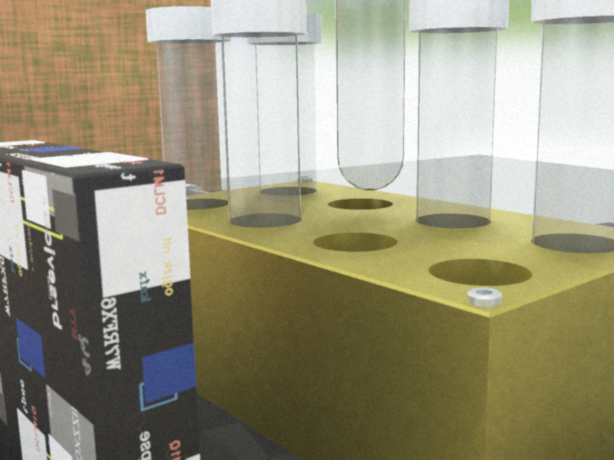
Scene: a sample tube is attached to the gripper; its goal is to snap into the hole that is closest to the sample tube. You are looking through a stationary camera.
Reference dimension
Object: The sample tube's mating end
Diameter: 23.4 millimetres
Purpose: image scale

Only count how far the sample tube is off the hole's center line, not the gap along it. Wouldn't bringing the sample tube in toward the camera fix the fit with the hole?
No

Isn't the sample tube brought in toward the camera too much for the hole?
Yes

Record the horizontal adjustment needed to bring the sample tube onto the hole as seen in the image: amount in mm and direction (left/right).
4 mm left

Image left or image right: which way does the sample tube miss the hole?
Image right

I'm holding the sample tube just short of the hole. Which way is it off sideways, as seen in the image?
Right.
